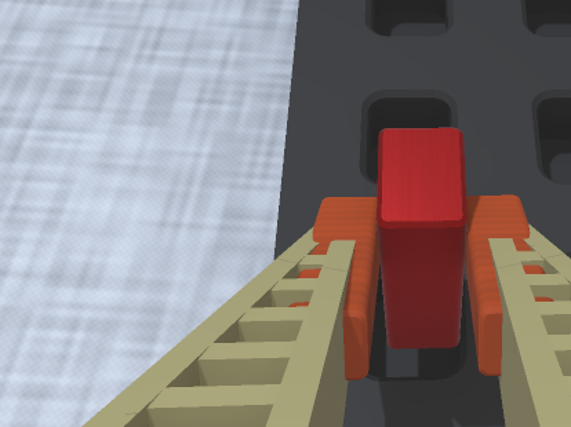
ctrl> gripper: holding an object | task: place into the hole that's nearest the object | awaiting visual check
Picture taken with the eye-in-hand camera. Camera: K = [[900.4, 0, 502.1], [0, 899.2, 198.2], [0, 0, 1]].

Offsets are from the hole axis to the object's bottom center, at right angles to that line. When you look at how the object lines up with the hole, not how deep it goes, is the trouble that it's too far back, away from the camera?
Yes

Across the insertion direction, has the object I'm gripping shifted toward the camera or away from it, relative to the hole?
It has shifted away from the camera.

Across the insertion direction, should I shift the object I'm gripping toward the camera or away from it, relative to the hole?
I should shift it toward the camera.

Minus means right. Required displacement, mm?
2.0 mm
